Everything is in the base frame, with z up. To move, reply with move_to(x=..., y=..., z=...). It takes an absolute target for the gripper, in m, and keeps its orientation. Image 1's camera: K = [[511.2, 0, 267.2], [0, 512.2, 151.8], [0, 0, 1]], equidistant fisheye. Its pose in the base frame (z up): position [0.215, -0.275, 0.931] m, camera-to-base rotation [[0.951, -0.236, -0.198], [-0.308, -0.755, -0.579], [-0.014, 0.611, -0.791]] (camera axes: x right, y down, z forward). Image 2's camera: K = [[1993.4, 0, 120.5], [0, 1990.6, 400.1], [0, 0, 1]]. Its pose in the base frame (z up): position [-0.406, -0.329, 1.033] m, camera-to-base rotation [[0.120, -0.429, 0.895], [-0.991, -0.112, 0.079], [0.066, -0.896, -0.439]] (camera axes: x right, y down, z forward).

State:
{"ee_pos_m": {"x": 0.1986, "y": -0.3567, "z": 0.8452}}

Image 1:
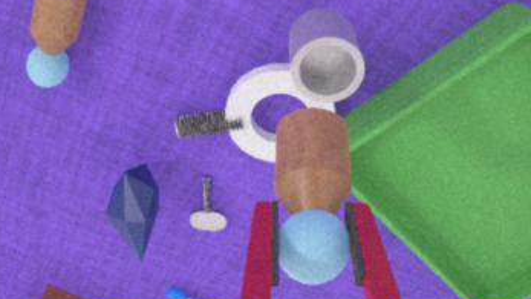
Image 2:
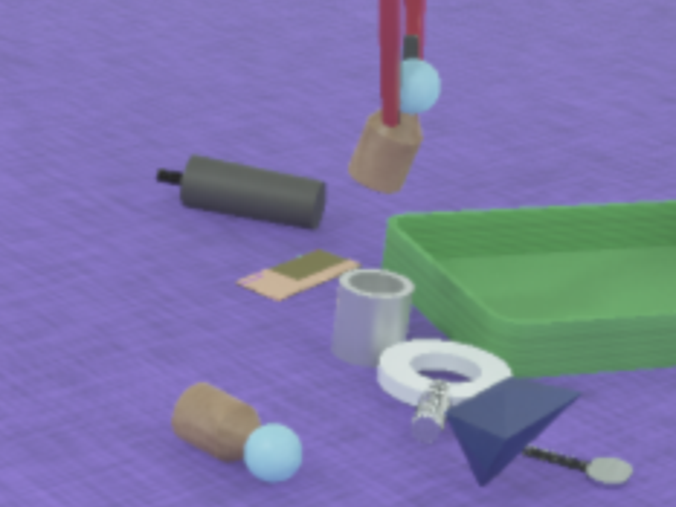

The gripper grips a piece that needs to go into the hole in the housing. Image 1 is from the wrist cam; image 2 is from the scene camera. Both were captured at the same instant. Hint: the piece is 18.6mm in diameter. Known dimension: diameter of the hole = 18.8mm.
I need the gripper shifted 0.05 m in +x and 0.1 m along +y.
move_to(x=0.2486, y=-0.2567, z=0.8452)
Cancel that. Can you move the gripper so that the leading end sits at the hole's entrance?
move_to(x=0.2047, y=-0.3620, z=0.8072)
